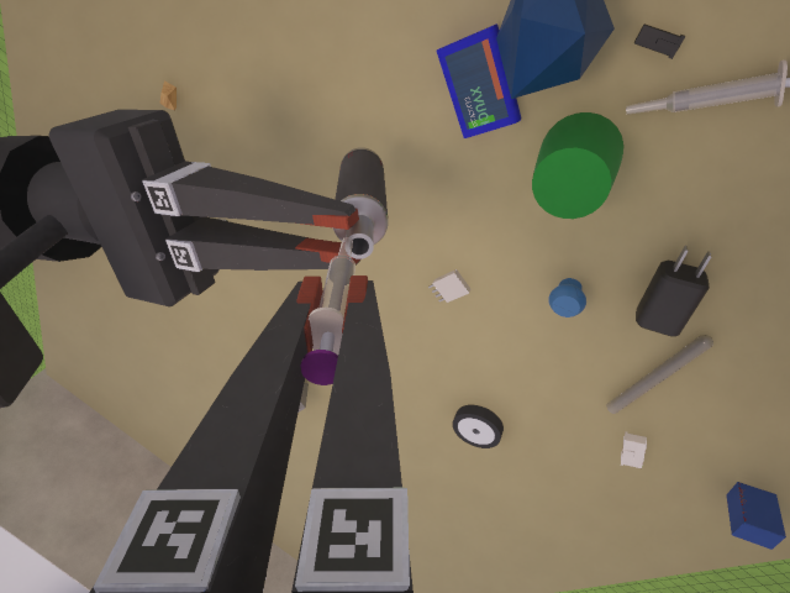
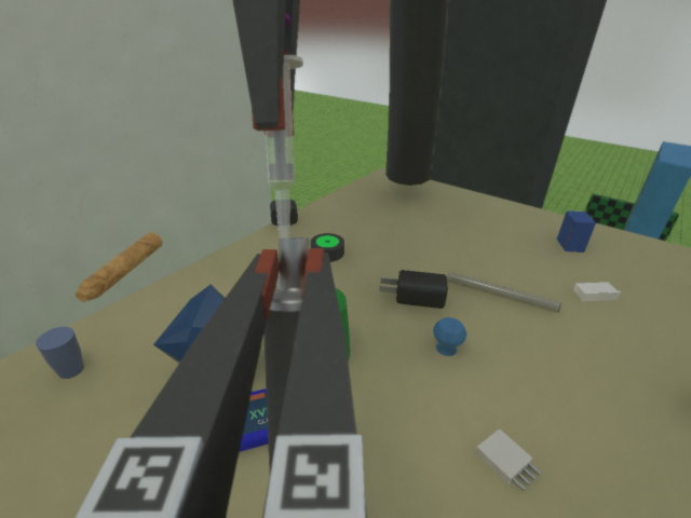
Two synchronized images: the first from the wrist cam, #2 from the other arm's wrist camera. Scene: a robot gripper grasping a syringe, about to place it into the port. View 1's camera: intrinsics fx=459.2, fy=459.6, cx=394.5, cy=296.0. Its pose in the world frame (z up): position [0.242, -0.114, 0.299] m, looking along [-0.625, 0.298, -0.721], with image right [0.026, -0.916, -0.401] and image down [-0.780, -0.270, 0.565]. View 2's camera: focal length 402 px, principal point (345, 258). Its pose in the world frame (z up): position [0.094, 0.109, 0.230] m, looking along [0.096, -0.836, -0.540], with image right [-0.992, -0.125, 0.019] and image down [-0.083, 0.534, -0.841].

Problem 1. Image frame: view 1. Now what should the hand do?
Swing the syringe's back end 3° right, pivoting on its tip. Move the syringe 5.3 mm right and 2.1 mm to the far side. Then slide it straight in.
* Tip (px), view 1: (347, 241)
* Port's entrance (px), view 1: (359, 246)
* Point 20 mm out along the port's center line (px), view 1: (358, 269)
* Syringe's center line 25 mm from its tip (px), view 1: (341, 270)
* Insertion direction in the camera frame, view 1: [-0.05, -0.55, 0.83]
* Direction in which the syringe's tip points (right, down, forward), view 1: [0.00, -0.55, 0.84]
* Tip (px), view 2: (284, 238)
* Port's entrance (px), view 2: (293, 238)
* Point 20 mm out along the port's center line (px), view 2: (292, 189)
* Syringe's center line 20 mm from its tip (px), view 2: (282, 188)
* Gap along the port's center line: 0.2 mm
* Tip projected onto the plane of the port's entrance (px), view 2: (284, 239)
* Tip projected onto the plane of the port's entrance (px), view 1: (347, 241)
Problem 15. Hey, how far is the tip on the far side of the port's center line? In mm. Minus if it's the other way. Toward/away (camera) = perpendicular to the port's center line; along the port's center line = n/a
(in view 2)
-4.3
